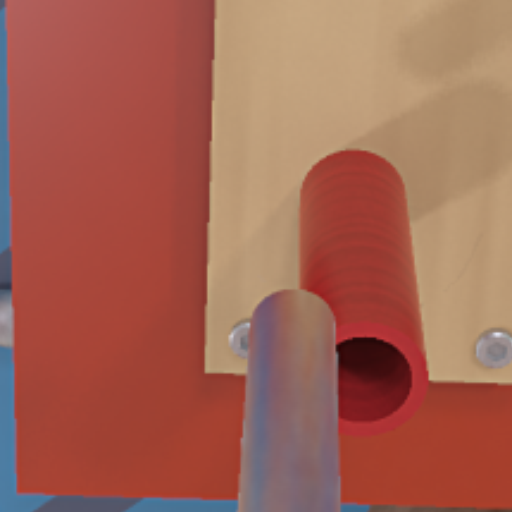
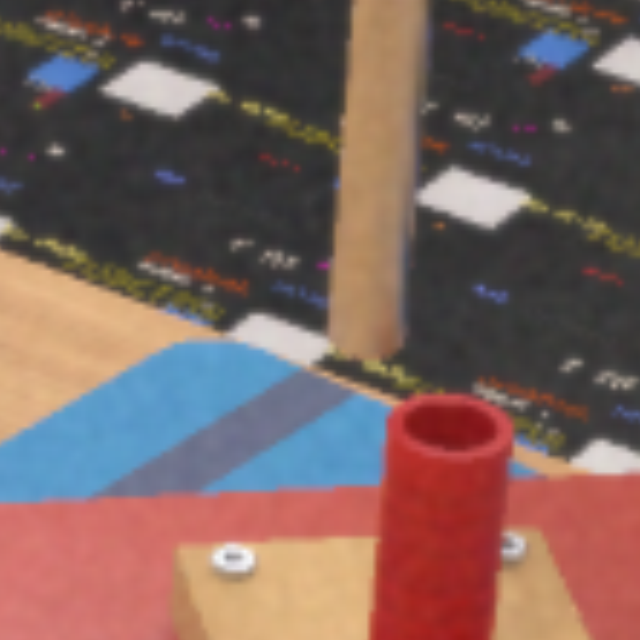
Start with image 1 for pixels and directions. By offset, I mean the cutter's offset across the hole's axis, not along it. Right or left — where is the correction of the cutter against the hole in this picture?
Right
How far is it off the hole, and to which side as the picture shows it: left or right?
6.5 mm to the left
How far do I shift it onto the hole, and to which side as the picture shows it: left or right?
6.5 mm to the right
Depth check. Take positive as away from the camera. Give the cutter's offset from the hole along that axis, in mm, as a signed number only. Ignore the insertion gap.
-9.1
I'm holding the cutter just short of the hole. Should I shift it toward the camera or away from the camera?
I should shift it away from the camera.
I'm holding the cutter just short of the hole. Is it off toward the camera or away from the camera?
It's off toward the camera.
